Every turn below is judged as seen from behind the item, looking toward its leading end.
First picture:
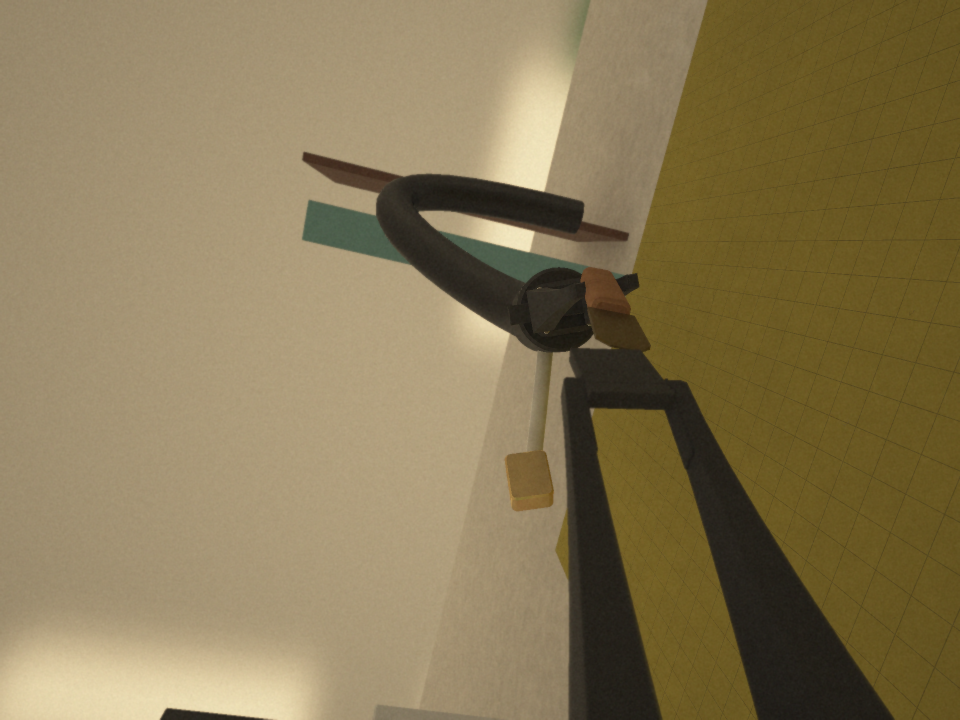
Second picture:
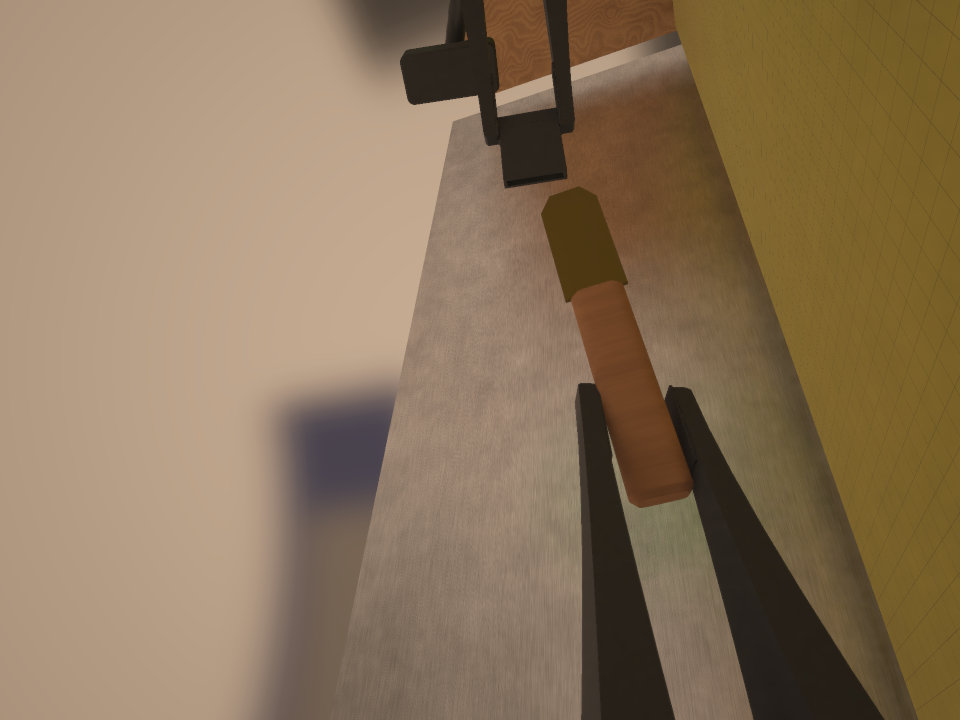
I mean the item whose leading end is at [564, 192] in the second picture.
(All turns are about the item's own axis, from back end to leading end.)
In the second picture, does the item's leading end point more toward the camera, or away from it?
away
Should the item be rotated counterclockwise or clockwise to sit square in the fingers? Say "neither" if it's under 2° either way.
clockwise
